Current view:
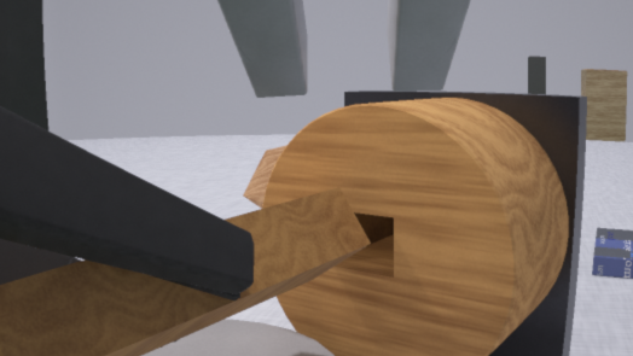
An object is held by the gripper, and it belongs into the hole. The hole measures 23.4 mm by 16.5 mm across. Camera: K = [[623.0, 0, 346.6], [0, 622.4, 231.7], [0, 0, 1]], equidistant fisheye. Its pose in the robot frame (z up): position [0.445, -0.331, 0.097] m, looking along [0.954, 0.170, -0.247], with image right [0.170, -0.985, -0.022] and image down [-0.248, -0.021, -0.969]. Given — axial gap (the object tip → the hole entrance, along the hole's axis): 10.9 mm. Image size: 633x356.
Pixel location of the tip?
(325, 235)

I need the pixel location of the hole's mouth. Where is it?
(357, 242)

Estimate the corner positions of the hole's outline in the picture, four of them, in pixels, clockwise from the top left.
(322, 208), (393, 217), (393, 277), (323, 264)

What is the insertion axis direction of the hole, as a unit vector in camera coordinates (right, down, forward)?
[0.57, -0.22, 0.79]

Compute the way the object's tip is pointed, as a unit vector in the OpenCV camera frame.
[0.57, -0.22, 0.79]

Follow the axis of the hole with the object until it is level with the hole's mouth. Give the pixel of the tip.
(348, 226)

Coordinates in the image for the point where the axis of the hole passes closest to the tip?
(333, 251)

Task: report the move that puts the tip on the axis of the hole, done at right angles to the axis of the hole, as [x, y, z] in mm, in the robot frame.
[-1.1, -2.4, -4.0]

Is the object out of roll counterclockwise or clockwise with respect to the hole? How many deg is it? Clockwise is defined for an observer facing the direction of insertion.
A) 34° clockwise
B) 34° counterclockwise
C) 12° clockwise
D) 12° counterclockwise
B

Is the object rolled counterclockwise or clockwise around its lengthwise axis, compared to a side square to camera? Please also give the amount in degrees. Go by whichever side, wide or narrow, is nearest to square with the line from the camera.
11° counterclockwise

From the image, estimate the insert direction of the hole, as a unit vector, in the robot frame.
[0.91, -0.42, 0.00]

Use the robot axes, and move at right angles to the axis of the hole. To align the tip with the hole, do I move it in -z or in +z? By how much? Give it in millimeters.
4.0 mm -z

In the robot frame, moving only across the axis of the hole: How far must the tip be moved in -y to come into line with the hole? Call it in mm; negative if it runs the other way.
2.4
